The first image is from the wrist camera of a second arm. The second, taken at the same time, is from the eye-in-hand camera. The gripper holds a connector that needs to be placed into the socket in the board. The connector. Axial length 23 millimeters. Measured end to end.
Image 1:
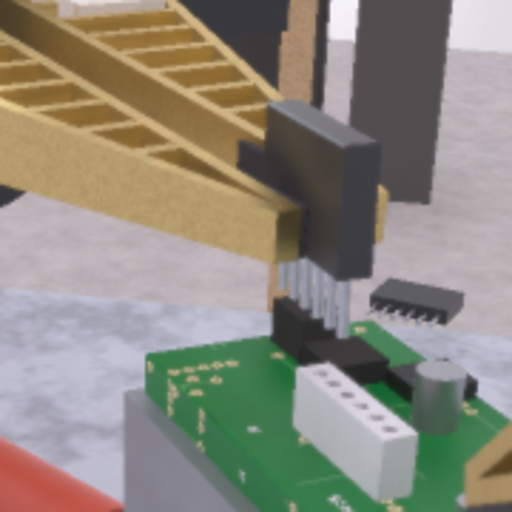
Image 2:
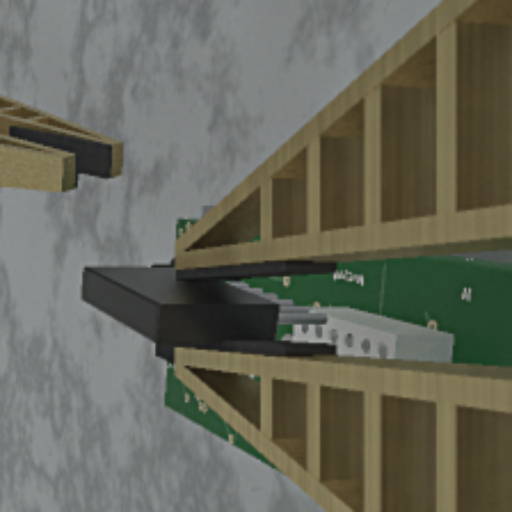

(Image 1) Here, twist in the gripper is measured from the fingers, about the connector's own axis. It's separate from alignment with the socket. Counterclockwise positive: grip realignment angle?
+13°
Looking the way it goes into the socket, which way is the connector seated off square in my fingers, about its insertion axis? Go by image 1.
Clockwise
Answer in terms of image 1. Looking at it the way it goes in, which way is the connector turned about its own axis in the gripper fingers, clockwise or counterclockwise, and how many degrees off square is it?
13° clockwise
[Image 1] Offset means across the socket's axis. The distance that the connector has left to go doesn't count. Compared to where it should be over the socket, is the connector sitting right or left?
left
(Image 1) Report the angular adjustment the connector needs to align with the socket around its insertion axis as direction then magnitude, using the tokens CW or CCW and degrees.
CCW 4
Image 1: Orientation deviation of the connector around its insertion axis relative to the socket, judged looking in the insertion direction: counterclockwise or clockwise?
clockwise
